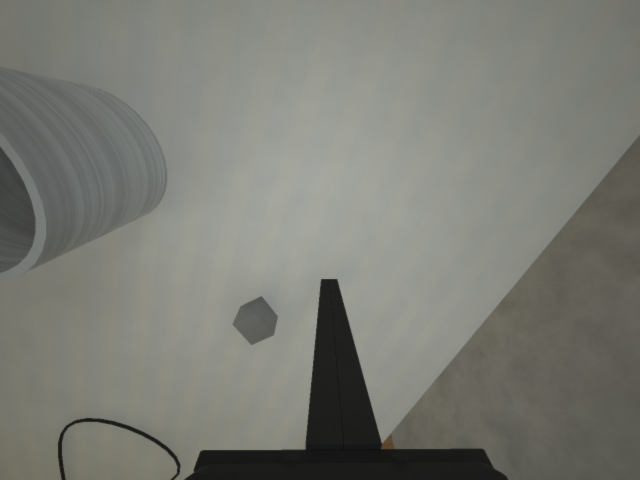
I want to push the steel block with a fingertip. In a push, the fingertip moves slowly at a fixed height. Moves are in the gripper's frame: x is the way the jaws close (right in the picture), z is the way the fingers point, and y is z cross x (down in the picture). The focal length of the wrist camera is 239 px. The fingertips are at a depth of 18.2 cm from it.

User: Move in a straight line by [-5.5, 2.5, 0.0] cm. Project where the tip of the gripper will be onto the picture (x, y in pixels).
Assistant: [258, 311]

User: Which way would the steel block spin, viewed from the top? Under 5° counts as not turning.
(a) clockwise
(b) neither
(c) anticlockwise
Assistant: c
